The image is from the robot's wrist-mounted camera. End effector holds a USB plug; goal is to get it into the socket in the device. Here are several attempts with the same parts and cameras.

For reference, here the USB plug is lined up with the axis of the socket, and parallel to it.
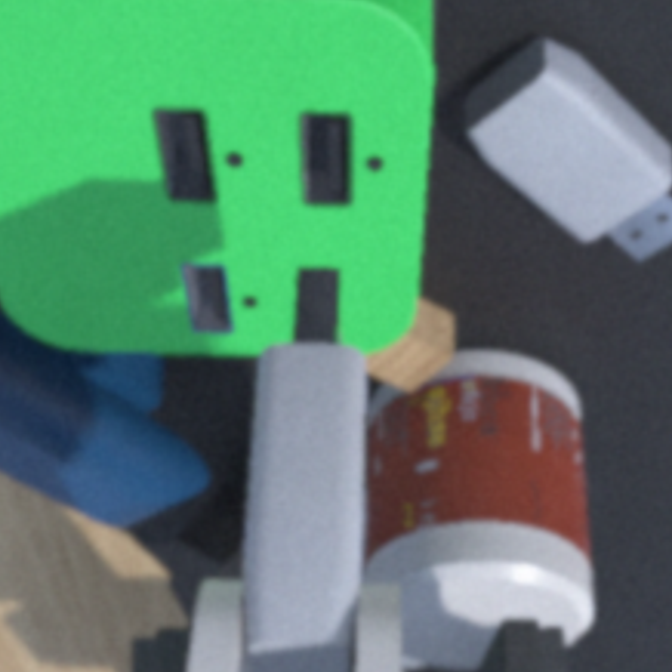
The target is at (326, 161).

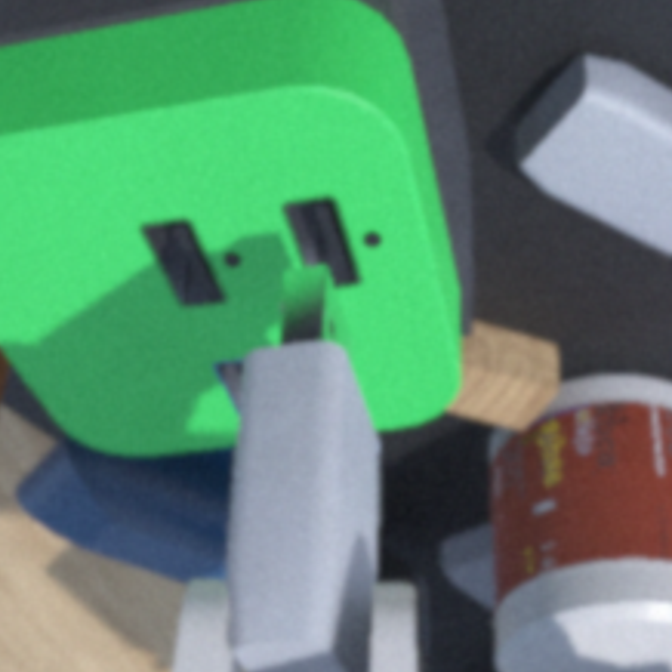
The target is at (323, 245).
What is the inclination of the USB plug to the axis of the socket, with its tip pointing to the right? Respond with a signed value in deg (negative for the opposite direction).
0
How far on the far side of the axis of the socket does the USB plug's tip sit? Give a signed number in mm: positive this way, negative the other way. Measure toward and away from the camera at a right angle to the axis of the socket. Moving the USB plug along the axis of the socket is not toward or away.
-0.3

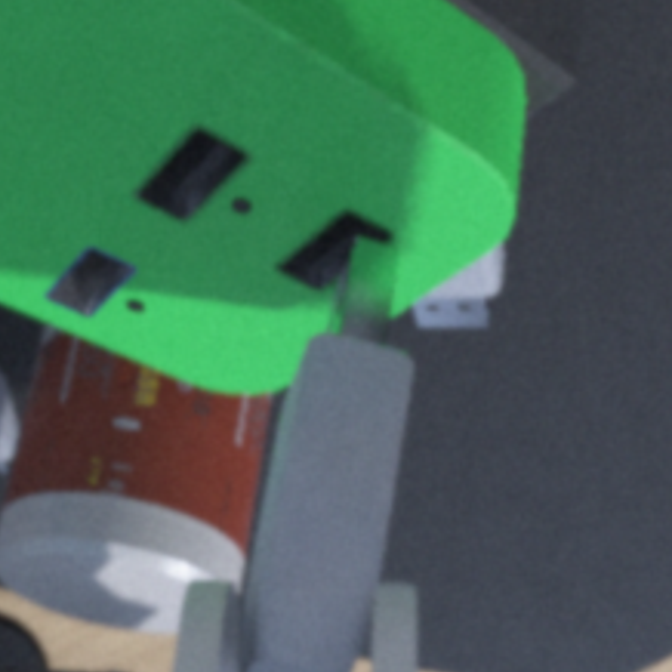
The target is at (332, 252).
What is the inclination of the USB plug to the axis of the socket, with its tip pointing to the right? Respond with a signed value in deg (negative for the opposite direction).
2
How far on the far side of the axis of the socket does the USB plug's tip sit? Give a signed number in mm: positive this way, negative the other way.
1.8

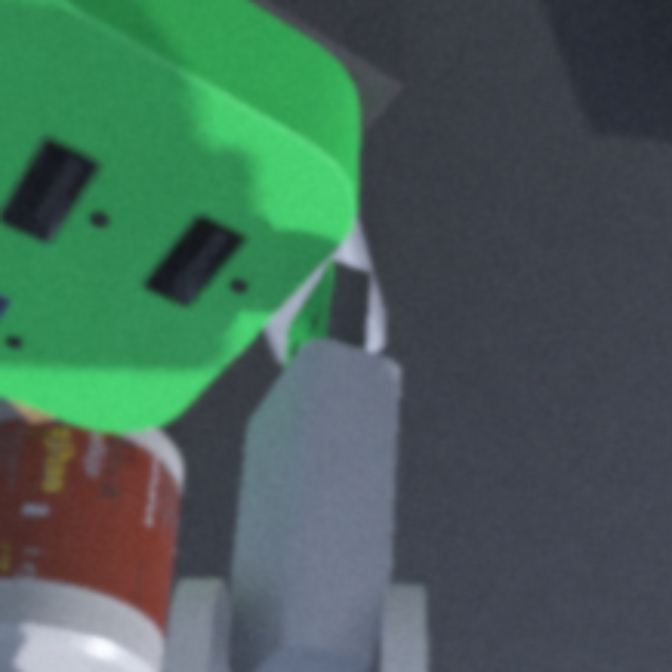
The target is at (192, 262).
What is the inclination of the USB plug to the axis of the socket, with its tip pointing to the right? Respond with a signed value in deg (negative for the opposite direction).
1

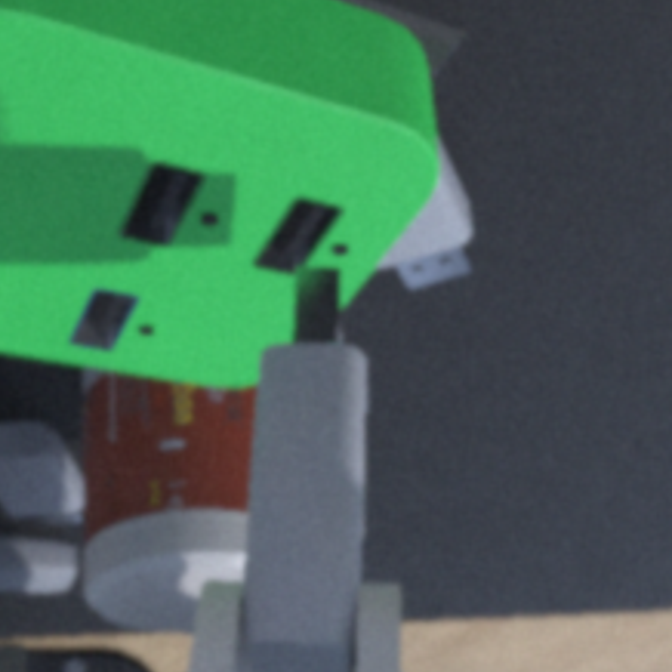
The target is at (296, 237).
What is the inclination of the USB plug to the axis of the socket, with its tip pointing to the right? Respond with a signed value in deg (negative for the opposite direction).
6
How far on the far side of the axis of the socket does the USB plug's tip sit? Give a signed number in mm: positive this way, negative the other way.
-5.7
